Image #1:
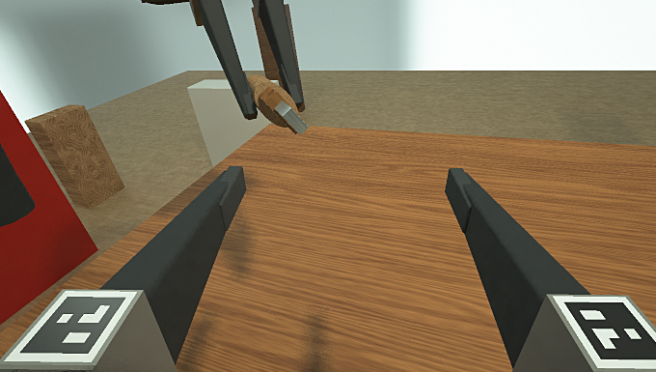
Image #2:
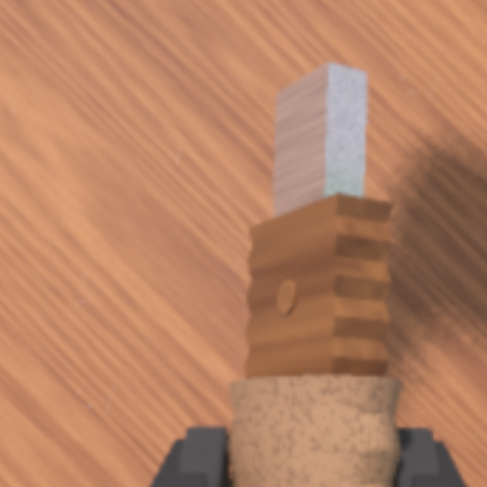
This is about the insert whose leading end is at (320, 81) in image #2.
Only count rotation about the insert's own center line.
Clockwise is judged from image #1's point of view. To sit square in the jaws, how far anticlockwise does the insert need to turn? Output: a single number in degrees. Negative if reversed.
-31
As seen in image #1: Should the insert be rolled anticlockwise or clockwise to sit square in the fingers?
clockwise
